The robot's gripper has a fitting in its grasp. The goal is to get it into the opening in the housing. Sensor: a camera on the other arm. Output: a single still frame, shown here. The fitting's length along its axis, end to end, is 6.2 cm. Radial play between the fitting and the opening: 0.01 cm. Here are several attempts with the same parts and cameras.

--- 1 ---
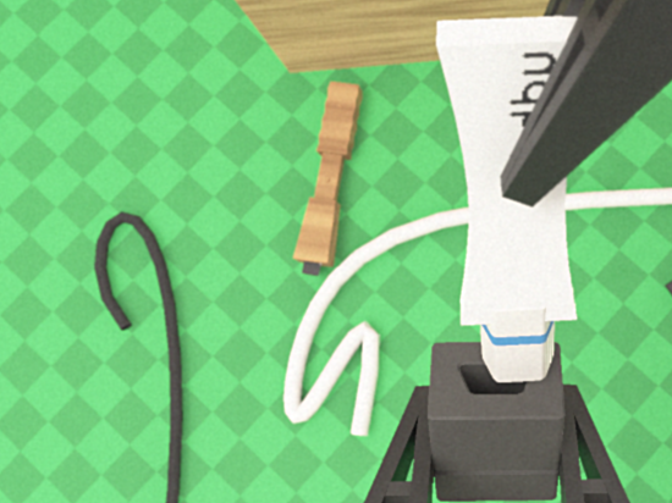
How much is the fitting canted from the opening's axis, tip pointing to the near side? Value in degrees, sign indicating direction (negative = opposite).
0
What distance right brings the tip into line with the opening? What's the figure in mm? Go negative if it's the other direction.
-4
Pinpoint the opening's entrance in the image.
(496, 377)

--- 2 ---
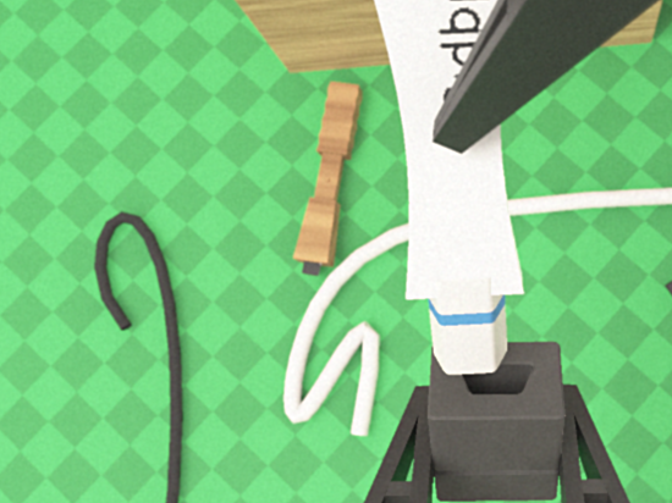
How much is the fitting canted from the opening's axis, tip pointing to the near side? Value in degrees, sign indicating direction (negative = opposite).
14
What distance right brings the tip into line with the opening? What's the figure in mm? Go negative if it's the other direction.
4
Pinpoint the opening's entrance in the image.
(496, 377)

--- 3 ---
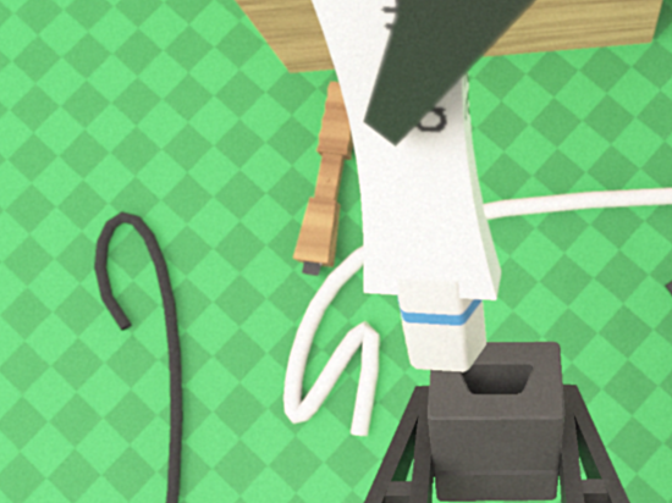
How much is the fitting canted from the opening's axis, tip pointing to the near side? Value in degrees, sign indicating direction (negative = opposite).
3
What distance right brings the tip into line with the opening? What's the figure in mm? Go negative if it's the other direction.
8
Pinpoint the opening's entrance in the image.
(496, 377)

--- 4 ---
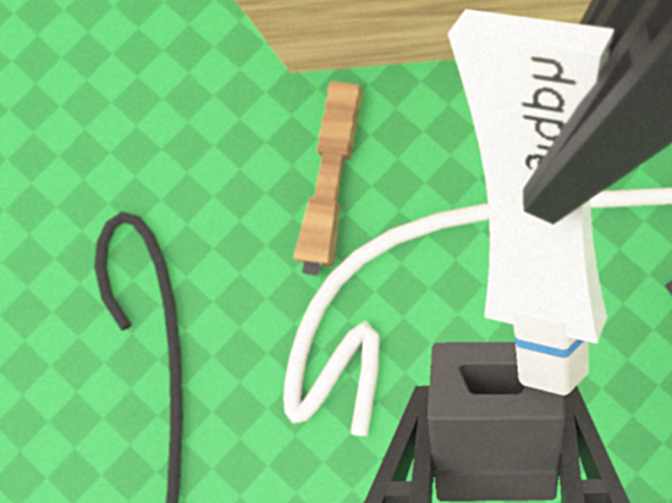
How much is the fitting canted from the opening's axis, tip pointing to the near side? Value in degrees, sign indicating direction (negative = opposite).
0
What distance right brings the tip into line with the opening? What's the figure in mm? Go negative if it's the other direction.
-8
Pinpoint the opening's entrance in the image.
(496, 377)

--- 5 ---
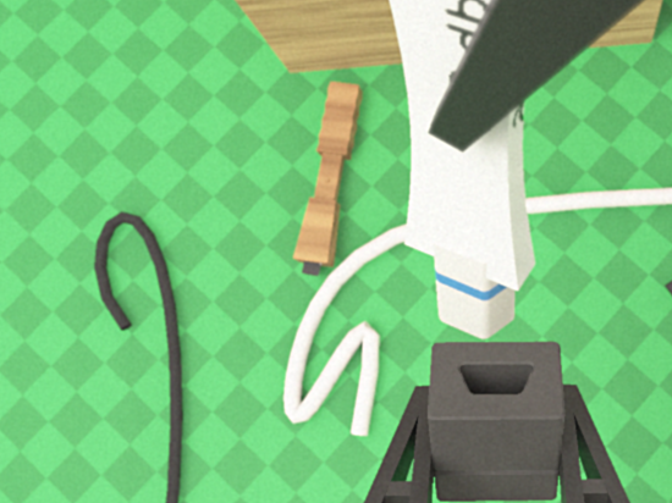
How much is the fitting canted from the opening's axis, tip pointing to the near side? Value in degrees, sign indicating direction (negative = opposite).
-5
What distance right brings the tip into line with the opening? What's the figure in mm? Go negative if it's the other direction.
4
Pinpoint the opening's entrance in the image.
(496, 377)

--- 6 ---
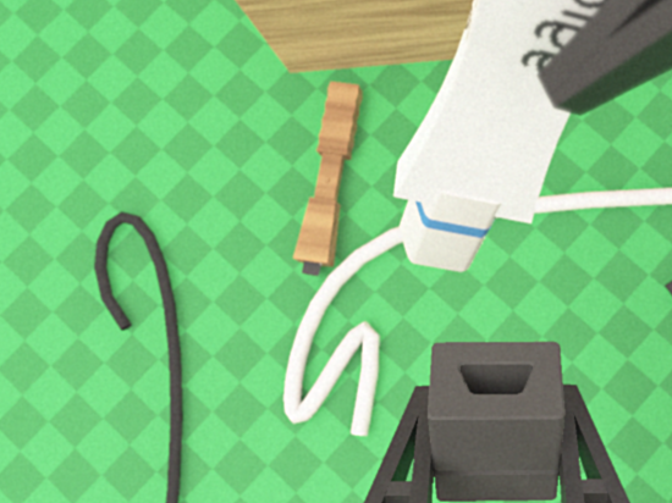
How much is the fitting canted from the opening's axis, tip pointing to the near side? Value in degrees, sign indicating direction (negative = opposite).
-15
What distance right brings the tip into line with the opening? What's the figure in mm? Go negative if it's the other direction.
8
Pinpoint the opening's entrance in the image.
(496, 377)

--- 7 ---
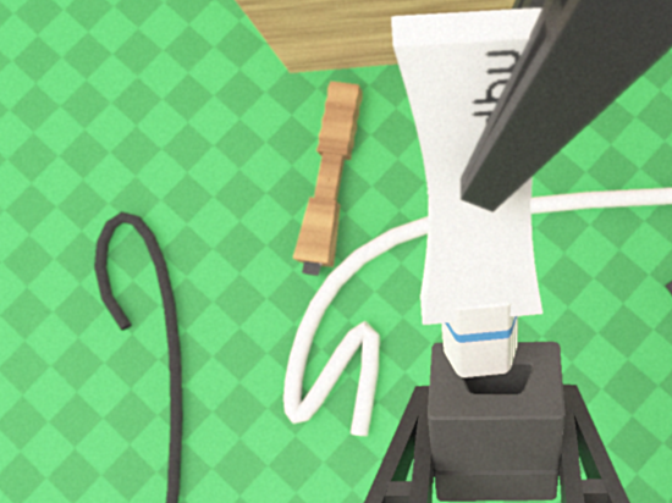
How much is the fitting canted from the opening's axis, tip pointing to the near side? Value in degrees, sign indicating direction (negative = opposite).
-4
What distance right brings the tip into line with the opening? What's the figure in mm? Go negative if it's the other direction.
2
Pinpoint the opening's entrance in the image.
(496, 377)

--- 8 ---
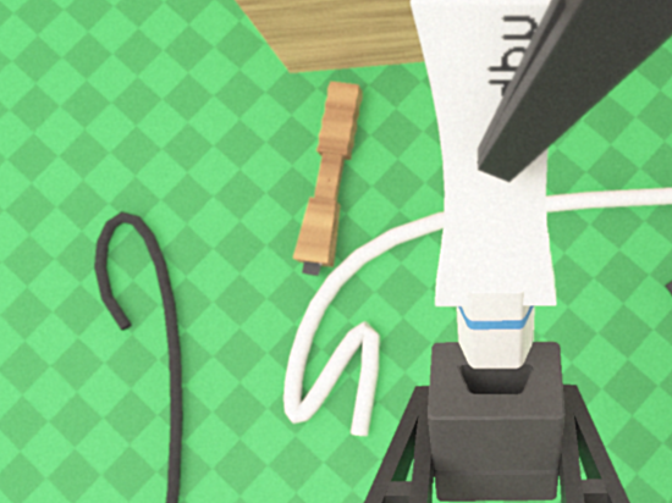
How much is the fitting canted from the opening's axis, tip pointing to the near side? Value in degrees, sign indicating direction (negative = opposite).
0
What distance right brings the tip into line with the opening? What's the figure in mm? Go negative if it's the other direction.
0
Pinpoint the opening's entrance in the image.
(496, 377)
